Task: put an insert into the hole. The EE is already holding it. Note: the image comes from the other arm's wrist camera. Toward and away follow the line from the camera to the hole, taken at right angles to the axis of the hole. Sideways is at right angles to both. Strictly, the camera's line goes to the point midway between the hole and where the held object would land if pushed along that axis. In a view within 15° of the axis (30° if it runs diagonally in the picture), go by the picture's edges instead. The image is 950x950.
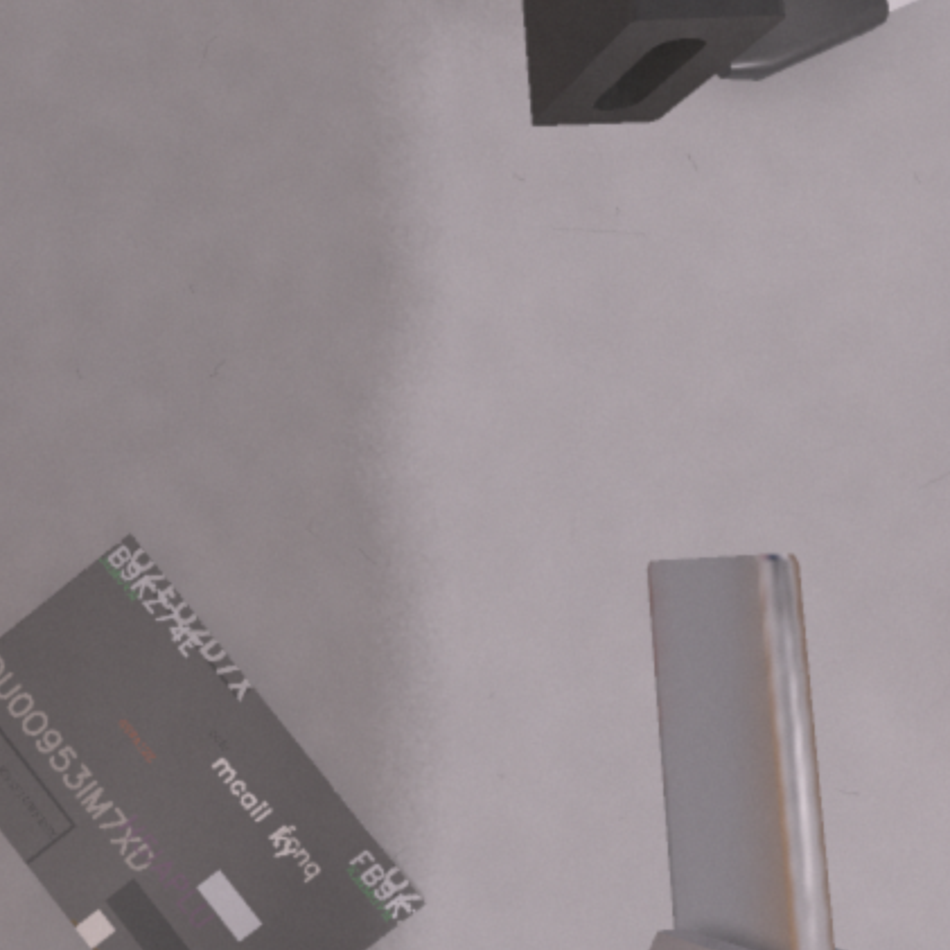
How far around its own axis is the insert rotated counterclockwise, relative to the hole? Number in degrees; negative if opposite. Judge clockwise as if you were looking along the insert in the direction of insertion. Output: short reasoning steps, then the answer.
Across its tip, its midline runs from (700,557) to (734,557)
Matched to the hole, that would run from (697,558) to (738,557)
So it's rolled about 17° clockwise
Answer: -17
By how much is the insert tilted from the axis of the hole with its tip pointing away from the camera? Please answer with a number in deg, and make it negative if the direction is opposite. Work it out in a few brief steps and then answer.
If it were straight, the insert would be seen about 90° from end-on
It's seen about 88° from end-on
Its tail end leans 90 - 88 = 2° toward the camera, so its tip points away from the camera
Answer: 2
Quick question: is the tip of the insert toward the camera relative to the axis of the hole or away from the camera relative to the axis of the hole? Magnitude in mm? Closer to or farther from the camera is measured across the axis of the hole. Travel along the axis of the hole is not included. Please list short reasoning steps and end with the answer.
Tip at (717,557), hole at (645,76)
Gap along the axis ≈ 25.2 mm
Pushed straight in, it lands at (675,96)
Its miss has a component of 24.7 px away from the camera
Scale that way ≈ 5.97 px/mm
Offset = 24.7 / 5.97 = 4.1 mm
Answer: away, 4.1 mm
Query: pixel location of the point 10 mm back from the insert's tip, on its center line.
(734,753)
